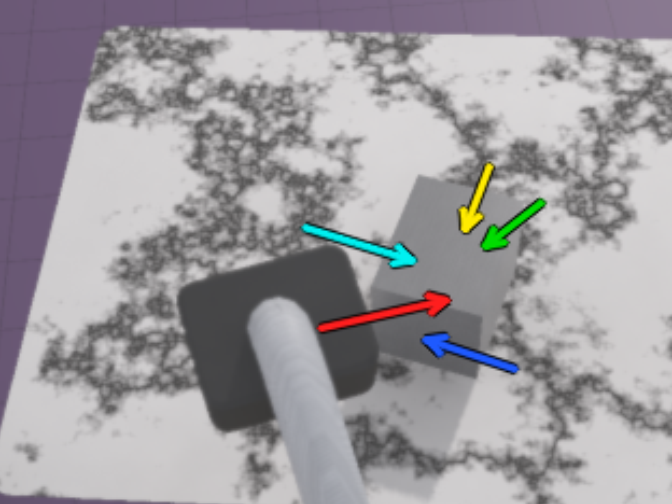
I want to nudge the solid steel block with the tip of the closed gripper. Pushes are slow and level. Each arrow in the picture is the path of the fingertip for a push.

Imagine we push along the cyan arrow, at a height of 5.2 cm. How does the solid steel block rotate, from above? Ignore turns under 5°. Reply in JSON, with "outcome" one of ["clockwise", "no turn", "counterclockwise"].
{"outcome": "counterclockwise"}
